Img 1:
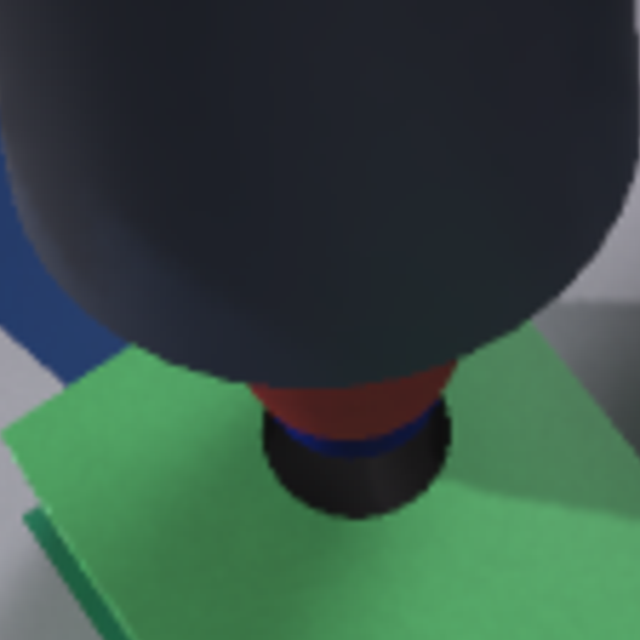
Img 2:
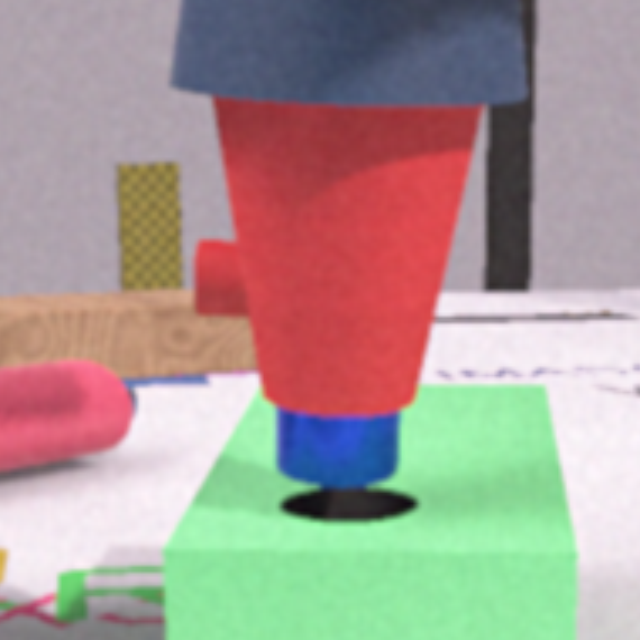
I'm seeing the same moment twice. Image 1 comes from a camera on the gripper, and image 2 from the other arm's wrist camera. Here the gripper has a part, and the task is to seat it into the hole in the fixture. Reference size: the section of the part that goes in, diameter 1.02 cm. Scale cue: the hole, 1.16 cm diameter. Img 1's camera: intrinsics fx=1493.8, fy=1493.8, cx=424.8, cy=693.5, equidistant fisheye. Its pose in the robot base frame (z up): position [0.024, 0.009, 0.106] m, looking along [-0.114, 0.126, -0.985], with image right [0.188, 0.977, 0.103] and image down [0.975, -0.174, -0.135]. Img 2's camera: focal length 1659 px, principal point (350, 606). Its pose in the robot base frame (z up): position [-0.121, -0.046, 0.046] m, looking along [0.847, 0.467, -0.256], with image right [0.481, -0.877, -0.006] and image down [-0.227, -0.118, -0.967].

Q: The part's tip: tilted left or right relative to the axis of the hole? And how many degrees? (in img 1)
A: right, 3 degrees
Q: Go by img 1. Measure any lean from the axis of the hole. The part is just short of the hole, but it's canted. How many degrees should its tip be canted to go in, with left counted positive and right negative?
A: +3°
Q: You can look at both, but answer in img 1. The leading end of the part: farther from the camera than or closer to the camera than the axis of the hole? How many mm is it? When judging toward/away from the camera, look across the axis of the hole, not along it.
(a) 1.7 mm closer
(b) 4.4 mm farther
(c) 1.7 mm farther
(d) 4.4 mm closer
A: c
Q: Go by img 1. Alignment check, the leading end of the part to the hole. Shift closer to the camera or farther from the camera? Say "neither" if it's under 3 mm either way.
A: neither
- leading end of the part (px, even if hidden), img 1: (354, 381)
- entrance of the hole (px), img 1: (356, 429)
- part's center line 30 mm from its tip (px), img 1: (320, 92)
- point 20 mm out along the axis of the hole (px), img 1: (362, 278)
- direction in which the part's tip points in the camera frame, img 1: [0.00, 0.20, 0.98]
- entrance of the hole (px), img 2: (348, 504)
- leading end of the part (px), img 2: (336, 469)
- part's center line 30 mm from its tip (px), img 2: (348, 81)
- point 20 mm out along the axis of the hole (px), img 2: (345, 258)
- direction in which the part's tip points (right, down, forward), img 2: [-0.03, 0.93, 0.37]
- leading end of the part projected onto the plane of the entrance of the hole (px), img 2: (337, 509)
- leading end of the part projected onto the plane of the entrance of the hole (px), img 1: (353, 403)
